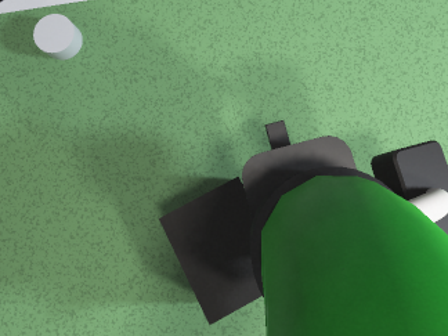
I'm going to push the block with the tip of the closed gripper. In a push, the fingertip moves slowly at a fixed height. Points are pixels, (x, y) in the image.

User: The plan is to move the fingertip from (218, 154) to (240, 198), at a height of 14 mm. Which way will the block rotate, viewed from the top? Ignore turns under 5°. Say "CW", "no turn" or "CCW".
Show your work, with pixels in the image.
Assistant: In the image, it goes mostly down.
The center of mass is at (226, 243).
The push's line passes right of the center of mass.
Pushing down, right of the center of mass, turns it clockwise.
Answer: CW
